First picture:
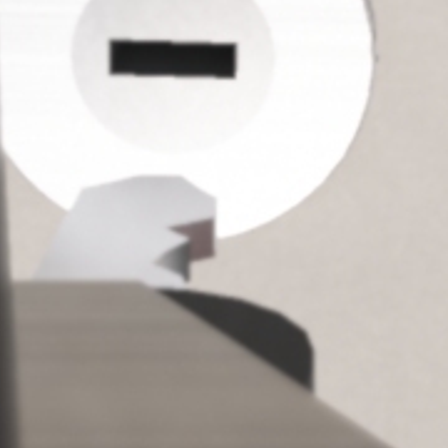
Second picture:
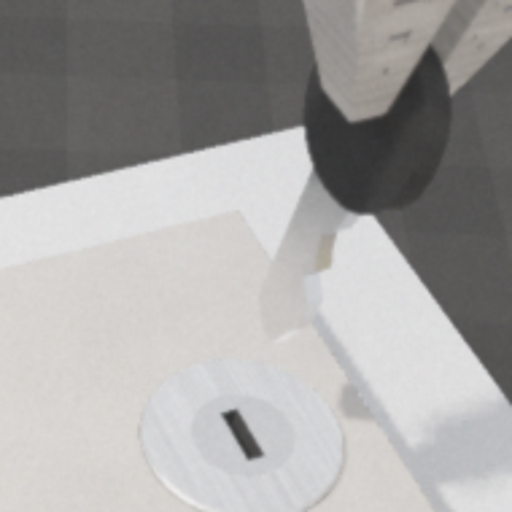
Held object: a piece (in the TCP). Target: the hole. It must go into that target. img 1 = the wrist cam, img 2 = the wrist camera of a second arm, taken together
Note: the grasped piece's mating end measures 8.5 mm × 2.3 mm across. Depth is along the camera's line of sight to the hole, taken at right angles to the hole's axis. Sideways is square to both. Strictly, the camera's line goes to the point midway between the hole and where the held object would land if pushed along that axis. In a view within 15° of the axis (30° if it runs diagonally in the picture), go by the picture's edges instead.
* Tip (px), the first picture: (160, 191)
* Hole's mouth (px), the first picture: (173, 58)
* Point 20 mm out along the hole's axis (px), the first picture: (147, 165)
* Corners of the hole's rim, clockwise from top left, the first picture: (108, 38), (237, 42), (236, 79), (108, 75)
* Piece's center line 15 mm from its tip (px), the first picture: (131, 269)
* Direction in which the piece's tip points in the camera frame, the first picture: [0.01, -0.17, 0.99]
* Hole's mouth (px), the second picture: (242, 434)
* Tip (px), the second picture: (274, 334)
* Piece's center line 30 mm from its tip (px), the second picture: (364, 135)
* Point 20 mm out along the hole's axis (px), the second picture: (273, 338)
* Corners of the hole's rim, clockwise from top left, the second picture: (219, 413), (237, 408), (265, 456), (247, 461)
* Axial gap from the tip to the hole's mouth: 22.1 mm
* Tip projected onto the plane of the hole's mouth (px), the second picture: (240, 441)
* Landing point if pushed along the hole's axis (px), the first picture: (187, 70)
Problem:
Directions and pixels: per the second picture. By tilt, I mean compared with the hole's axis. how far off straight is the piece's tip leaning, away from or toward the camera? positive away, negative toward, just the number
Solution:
-5°
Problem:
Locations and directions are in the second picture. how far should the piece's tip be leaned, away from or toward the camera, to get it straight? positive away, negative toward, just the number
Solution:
+5°
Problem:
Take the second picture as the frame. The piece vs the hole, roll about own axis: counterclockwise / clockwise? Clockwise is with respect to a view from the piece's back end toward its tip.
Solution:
Counterclockwise
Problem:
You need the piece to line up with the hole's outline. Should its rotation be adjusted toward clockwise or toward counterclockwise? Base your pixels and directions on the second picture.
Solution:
It should be adjusted toward clockwise.
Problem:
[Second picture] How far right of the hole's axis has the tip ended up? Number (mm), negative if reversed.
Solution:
0.0
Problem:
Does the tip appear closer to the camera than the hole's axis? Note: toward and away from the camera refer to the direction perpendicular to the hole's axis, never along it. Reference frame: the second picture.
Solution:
Yes
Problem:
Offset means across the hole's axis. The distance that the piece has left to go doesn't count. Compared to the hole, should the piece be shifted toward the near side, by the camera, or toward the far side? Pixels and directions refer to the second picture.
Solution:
Toward the far side, 1.3 mm.
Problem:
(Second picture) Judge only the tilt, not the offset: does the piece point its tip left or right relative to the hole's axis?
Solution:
Left
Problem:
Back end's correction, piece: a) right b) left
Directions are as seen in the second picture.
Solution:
b
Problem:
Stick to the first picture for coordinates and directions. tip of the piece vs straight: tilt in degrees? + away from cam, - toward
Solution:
+7°
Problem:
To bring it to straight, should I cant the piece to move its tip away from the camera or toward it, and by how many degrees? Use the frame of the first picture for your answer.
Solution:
Tip toward the camera, 7°
